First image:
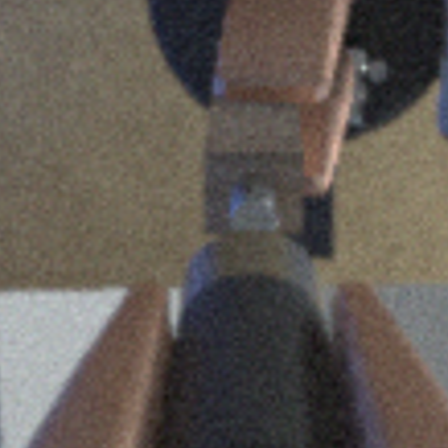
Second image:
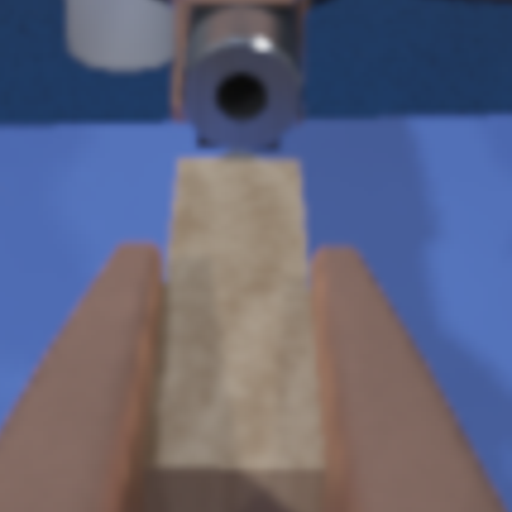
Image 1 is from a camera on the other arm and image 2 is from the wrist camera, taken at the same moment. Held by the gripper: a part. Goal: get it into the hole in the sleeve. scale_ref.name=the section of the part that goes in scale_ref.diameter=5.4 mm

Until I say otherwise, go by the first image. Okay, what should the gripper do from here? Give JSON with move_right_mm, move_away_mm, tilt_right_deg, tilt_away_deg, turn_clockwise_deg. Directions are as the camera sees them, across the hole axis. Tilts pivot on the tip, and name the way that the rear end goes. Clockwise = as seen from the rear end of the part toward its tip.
{"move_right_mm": -0.2, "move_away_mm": -0.2, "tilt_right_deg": 0, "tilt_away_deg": 0, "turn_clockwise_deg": 0}
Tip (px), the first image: (253, 221)
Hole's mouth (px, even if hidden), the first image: (251, 292)
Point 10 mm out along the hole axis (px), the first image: (251, 245)
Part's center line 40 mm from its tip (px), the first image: (254, 107)
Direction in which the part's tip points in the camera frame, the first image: [-0.01, 0.20, -0.98]
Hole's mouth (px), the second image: (241, 97)
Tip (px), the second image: (238, 172)
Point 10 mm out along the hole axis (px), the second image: (240, 142)
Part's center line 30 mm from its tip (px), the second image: (234, 396)
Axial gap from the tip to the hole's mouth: 16 mm
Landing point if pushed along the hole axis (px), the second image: (239, 95)
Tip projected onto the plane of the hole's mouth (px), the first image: (253, 294)
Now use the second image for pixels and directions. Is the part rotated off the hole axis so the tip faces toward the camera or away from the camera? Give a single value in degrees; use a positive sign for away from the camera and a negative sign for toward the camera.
0
